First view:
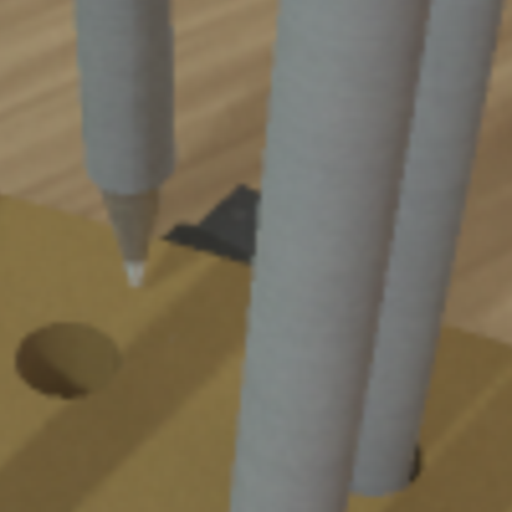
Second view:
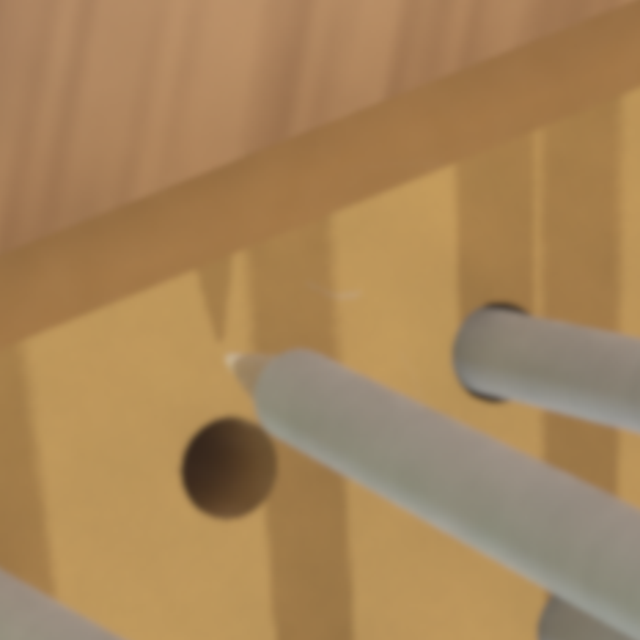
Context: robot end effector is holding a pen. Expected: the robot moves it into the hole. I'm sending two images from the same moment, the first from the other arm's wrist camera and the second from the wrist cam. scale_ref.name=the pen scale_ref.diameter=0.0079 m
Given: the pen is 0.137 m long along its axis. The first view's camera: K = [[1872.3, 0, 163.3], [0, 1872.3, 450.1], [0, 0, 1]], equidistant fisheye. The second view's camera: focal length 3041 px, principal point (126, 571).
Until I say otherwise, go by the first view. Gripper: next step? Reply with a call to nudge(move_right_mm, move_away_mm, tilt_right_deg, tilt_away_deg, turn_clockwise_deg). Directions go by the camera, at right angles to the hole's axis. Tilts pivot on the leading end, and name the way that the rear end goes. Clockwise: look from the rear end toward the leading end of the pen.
nudge(-6.1, -8.1, 3, 4, 0)
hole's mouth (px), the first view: (67, 359)
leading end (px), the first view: (136, 284)
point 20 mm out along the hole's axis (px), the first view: (67, 192)
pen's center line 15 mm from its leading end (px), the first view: (130, 168)
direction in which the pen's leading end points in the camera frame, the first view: [0.02, 0.60, 0.80]
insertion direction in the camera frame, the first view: [-0.04, 0.65, 0.76]
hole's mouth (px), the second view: (229, 468)
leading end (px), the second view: (228, 359)
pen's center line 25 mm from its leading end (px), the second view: (340, 417)
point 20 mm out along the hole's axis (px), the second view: (316, 500)
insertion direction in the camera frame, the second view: [-0.34, -0.17, 0.93]
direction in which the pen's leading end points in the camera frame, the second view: [-0.34, -0.26, 0.91]
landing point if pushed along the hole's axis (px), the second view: (221, 357)
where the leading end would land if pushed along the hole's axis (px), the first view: (135, 297)
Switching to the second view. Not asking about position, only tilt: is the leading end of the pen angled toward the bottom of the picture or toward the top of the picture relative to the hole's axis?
up
